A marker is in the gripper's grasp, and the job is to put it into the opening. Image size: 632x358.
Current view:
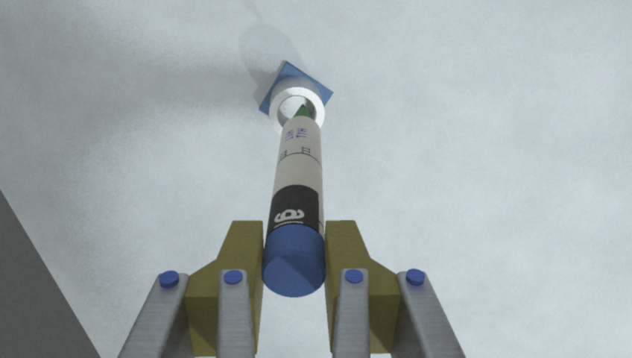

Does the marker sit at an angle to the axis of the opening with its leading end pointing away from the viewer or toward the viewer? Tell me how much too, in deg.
Toward, 3 deg
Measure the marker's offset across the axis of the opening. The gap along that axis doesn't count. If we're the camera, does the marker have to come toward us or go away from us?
away from us
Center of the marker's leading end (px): [302, 105]
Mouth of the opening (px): [296, 114]
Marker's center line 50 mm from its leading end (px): [300, 146]
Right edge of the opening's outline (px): [315, 113]
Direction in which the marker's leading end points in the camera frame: [-0.01, -0.52, 0.85]
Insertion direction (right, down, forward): [-0.06, -0.46, 0.88]
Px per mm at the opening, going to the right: 1.7
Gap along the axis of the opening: 11.0 mm
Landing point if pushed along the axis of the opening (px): [302, 99]
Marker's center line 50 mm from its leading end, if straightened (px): [306, 139]
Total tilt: 5 deg
